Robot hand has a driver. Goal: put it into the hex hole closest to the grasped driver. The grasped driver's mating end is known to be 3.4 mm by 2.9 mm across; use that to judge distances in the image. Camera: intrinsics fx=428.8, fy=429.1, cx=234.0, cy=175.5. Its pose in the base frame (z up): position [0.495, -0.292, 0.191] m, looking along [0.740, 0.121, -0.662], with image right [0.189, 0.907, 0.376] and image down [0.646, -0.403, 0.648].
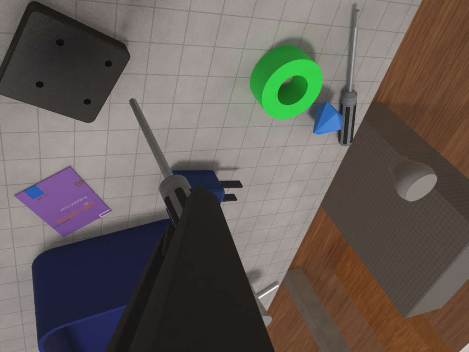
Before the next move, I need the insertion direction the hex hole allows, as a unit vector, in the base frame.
[0.00, 0.00, -1.00]
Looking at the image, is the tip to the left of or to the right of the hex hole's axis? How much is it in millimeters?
4.0 mm right
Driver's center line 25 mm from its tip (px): x=147, y=131
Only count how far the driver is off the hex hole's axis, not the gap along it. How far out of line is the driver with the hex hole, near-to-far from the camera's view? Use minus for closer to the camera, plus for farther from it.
+2.4 mm
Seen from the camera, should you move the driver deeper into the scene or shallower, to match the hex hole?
Shallower
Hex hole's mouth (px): x=108, y=63
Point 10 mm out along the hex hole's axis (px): x=112, y=73
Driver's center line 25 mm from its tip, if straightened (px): x=145, y=133
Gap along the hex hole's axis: 33.4 mm
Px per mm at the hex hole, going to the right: 2.1
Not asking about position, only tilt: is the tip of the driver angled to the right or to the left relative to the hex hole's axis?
Left
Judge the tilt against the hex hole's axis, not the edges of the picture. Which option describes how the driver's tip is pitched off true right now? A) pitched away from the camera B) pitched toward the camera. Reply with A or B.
A
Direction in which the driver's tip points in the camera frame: [-0.40, -0.61, 0.68]
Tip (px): x=132, y=101
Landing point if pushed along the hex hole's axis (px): x=117, y=65
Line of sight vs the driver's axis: 32.1°
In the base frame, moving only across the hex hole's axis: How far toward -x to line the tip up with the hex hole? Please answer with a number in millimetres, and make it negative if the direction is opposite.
2.6
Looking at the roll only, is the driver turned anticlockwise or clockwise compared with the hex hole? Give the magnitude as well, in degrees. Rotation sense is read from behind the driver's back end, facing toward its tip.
Unclear from this view: probably between 6.0° clockwise and 30.0° anticlockwise. A closer look or another angle would help.
